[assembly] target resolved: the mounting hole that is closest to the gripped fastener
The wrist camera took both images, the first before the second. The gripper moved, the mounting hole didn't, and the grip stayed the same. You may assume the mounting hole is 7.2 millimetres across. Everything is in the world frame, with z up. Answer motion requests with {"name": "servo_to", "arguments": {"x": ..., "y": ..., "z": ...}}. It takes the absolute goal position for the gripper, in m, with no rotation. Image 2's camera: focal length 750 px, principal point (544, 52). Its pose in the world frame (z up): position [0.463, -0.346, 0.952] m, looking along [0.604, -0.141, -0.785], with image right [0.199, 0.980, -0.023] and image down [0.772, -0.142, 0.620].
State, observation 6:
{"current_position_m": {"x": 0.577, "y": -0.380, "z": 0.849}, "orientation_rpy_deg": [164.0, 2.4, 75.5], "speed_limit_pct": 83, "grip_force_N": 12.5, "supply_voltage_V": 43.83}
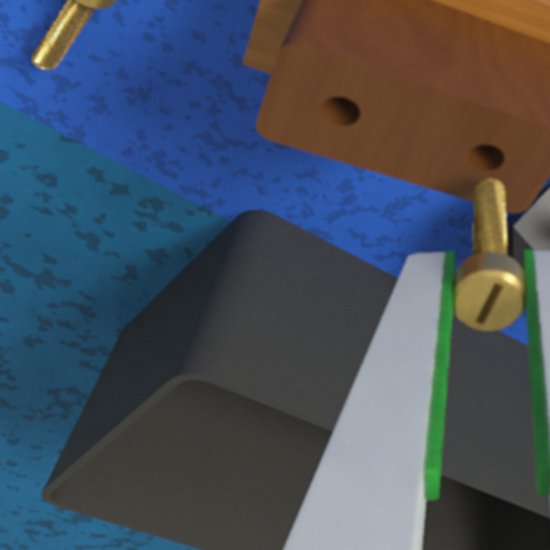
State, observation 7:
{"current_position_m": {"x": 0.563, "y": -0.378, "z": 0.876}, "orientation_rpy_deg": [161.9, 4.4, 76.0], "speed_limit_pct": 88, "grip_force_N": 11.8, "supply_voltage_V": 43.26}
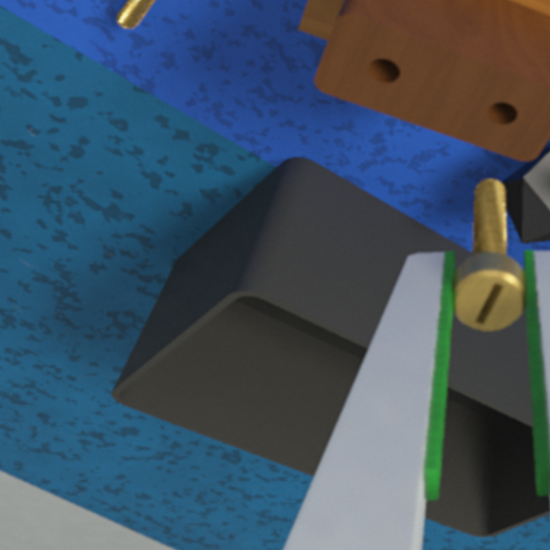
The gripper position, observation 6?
{"x": 0.577, "y": -0.380, "z": 0.849}

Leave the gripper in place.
{"name": "servo_to", "arguments": {"x": 0.563, "y": -0.378, "z": 0.876}}
